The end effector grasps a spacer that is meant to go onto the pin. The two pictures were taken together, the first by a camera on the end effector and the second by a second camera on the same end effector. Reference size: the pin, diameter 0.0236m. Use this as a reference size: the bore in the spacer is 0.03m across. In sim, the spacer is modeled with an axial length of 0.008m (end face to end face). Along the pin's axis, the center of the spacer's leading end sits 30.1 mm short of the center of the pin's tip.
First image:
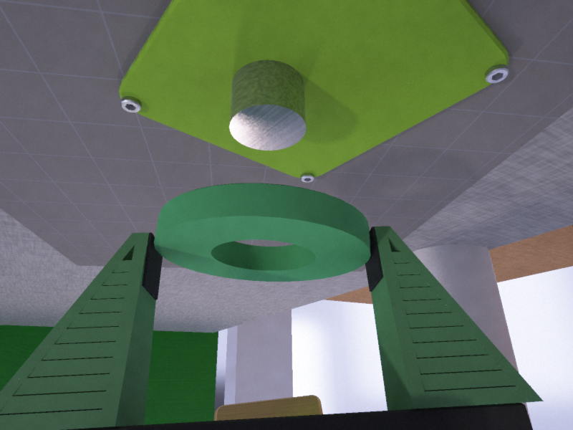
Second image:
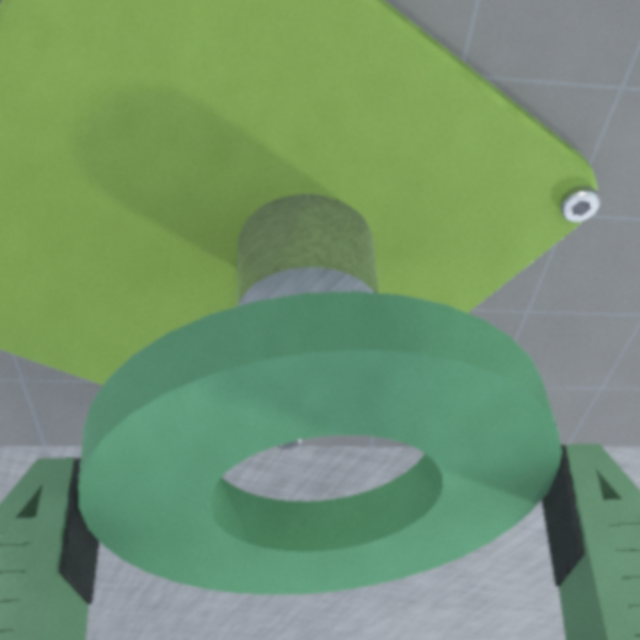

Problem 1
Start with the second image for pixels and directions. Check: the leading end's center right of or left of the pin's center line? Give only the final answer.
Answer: Right
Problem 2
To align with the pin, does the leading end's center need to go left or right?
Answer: Left
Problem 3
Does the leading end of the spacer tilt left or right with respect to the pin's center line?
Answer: Left
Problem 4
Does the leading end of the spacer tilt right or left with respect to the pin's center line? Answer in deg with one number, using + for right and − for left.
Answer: -3
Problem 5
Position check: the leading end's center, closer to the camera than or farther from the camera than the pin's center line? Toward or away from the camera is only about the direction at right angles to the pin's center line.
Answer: Closer
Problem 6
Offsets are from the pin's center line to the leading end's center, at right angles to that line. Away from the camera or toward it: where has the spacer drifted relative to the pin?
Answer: Toward it
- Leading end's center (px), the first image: (265, 230)
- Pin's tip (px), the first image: (268, 129)
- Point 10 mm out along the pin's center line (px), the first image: (267, 157)
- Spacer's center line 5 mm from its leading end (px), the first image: (264, 246)
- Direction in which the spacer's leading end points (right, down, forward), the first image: [0.03, -0.91, 0.41]
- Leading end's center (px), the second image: (322, 445)
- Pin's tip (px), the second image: (309, 318)
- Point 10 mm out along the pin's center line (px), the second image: (312, 367)
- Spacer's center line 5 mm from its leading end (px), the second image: (325, 478)
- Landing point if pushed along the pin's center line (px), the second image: (312, 282)
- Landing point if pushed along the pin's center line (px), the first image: (265, 144)
